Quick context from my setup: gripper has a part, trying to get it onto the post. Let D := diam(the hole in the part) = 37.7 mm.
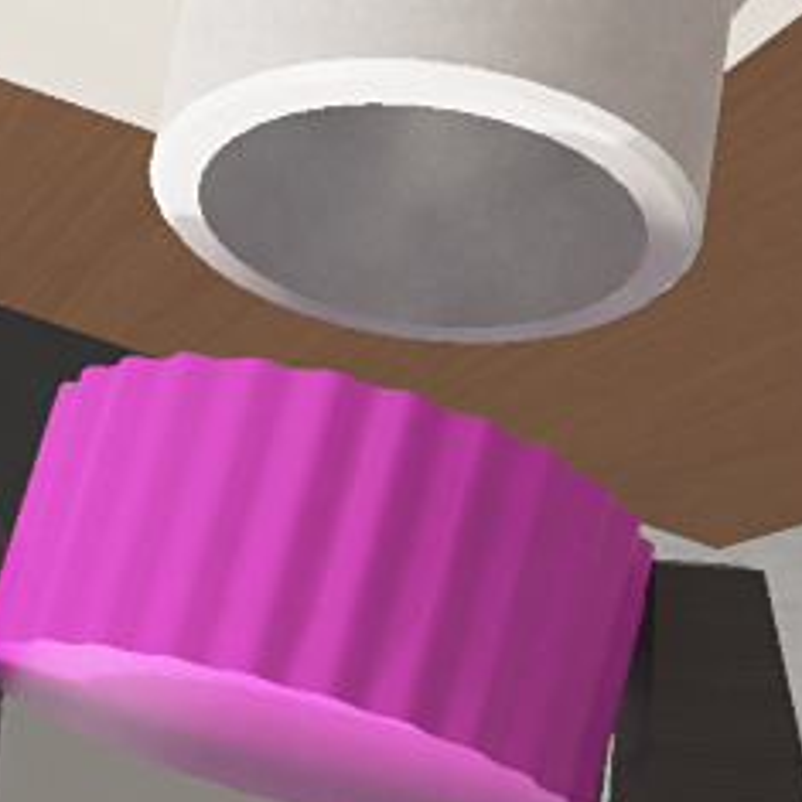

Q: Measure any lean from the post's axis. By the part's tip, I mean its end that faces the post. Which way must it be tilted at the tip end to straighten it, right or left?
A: left
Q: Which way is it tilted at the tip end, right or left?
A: right
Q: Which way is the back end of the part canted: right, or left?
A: It's canted left.
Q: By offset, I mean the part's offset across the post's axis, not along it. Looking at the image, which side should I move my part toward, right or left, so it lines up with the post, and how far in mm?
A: Right, 2 mm
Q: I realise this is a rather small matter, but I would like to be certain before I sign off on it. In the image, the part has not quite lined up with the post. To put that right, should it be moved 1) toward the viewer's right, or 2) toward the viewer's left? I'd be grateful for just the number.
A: 1
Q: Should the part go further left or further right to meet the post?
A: right
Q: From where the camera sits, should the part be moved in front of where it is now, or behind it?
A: in front
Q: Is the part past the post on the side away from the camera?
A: Yes
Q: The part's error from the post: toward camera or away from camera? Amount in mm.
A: Away from camera, 4 mm.
